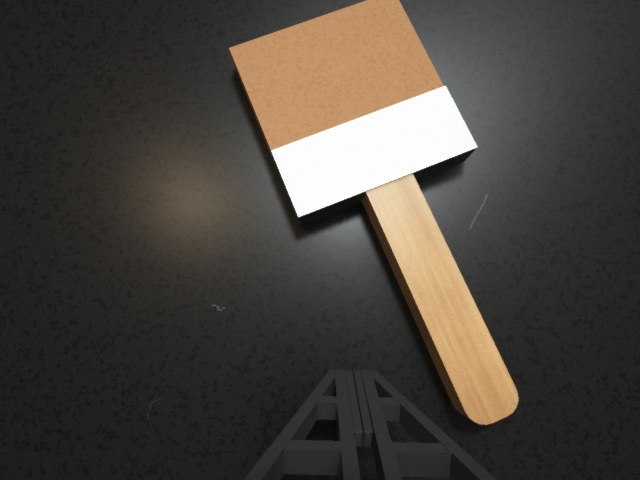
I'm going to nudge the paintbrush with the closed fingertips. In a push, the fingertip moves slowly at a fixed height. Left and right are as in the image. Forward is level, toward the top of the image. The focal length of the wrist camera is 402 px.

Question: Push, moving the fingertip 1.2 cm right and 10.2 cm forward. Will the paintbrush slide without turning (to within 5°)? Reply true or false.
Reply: true
